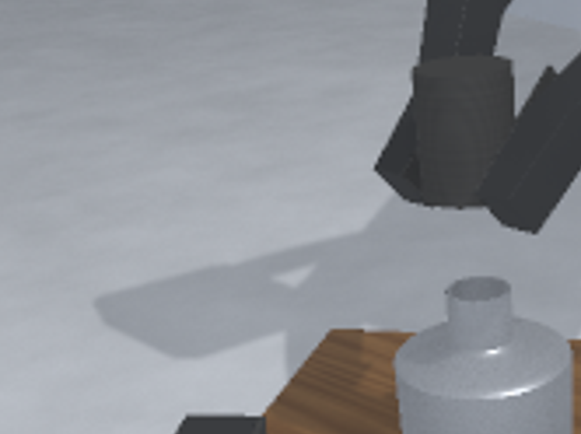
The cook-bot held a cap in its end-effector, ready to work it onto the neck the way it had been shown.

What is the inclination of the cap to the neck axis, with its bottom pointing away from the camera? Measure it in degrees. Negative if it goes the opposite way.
0
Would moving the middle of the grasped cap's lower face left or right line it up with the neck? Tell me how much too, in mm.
0 mm
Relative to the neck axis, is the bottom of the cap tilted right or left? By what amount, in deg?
0°
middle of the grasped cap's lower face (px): [470, 193]
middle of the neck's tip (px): [478, 288]
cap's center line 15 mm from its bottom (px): [466, 126]
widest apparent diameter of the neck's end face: 66 px
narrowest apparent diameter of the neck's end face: 26 px
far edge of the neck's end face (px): [477, 275]
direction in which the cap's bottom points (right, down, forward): [0.07, 0.87, 0.49]
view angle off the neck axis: 67°
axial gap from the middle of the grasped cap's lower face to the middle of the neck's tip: 23 mm
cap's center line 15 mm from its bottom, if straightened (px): [466, 126]
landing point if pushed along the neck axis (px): [476, 288]
